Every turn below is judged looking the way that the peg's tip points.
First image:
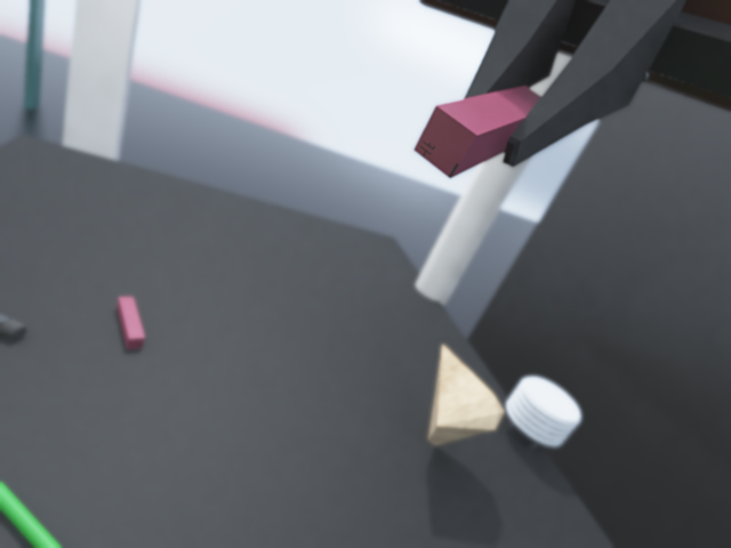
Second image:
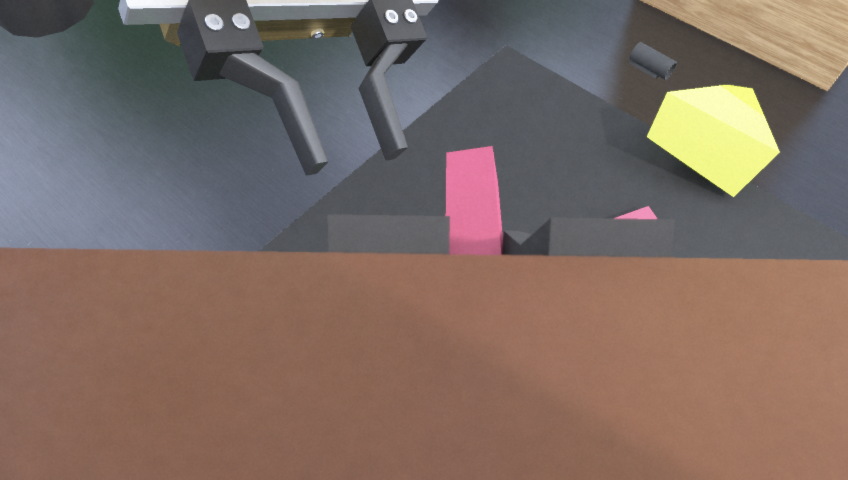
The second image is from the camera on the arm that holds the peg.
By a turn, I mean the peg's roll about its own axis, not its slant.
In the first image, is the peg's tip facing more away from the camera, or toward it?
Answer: toward
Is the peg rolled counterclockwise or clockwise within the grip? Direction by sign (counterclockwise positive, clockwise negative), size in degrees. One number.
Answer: +11
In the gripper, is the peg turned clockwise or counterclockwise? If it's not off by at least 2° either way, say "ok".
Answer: counterclockwise
